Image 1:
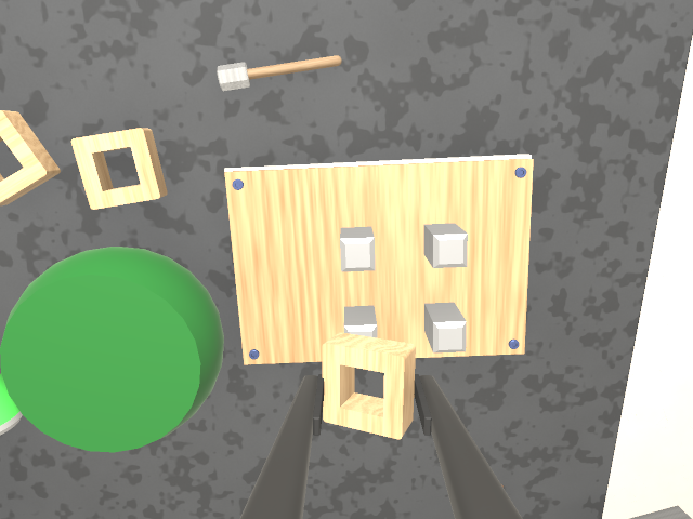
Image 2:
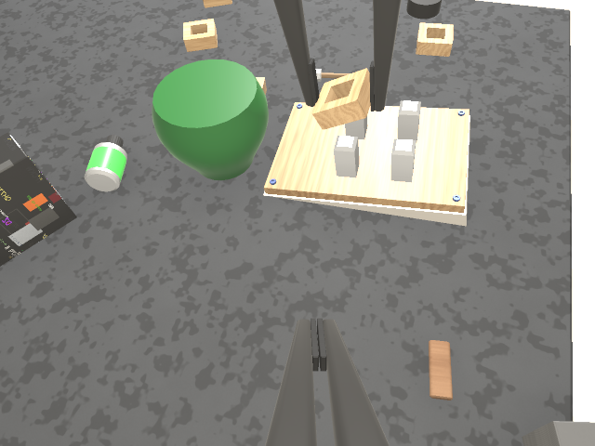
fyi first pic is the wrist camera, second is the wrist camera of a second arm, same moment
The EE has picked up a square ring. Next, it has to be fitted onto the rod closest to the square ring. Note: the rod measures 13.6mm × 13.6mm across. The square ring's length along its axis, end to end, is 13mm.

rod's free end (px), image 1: (361, 342)
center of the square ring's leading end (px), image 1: (374, 376)
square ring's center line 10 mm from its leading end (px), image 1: (364, 387)
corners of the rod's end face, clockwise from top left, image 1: (349, 332), (372, 331), (373, 352), (350, 353)
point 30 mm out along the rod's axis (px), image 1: (363, 375)
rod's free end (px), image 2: (345, 141)
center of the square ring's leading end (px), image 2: (349, 108)
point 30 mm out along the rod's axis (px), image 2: (342, 104)
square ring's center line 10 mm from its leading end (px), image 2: (341, 94)
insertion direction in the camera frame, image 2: [0.15, 0.58, 0.80]
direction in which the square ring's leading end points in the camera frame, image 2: [0.51, 0.61, 0.60]
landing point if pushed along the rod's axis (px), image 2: (351, 143)
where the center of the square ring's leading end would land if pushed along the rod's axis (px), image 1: (371, 344)
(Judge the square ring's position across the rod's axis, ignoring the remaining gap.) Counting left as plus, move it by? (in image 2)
4 mm
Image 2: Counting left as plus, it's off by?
-4 mm
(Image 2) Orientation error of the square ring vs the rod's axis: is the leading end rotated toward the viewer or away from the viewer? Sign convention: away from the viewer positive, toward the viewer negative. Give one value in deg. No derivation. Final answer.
-9
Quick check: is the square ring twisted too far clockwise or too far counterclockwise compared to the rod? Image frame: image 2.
clockwise
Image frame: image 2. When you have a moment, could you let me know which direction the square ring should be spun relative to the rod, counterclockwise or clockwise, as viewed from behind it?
Counterclockwise
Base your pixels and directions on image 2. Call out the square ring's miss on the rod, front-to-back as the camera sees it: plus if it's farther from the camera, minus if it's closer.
-2 mm
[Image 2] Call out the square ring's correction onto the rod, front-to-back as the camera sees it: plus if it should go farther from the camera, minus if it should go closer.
+2 mm
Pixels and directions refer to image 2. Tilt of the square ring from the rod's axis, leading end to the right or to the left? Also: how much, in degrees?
23° right
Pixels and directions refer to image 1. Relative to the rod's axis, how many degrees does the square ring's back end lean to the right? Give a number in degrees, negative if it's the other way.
-24
